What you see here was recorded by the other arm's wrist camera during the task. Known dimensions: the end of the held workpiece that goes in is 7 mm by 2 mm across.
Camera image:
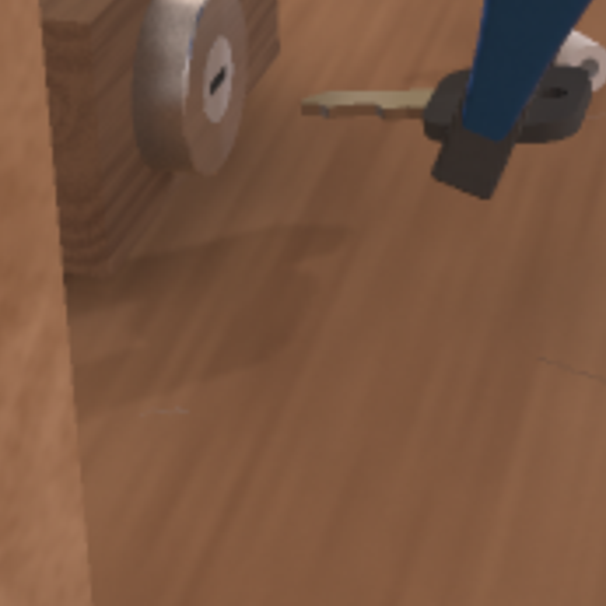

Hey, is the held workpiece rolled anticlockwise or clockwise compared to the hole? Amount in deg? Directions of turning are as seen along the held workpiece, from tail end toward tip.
Can't tell exactly from this view: probably between 17 deg clockwise and 19 deg anticlockwise. A closer look or another angle would help.

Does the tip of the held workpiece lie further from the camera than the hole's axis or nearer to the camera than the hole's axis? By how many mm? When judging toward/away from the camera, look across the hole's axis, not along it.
9.6 mm further

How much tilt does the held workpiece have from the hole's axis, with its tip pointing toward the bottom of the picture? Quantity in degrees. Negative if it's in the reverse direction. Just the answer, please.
7

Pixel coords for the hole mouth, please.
(218, 80)

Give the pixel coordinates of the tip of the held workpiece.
(302, 107)

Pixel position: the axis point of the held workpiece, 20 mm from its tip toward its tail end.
(435, 105)

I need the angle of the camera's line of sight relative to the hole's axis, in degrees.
72

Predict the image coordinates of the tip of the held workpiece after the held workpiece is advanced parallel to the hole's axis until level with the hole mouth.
(235, 100)

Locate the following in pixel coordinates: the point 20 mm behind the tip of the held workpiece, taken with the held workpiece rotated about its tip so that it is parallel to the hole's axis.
(436, 121)
